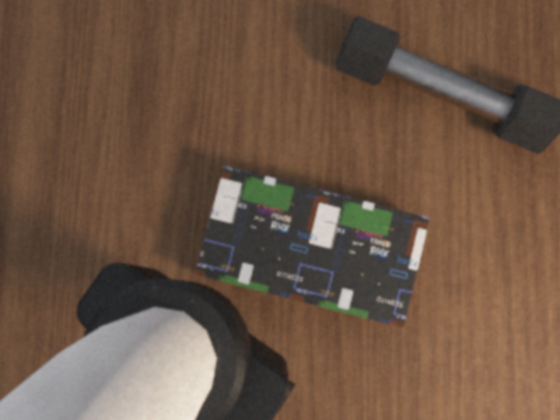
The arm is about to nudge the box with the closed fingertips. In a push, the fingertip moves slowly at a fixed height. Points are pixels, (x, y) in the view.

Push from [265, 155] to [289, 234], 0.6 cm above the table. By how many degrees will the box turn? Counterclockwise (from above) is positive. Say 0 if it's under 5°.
14
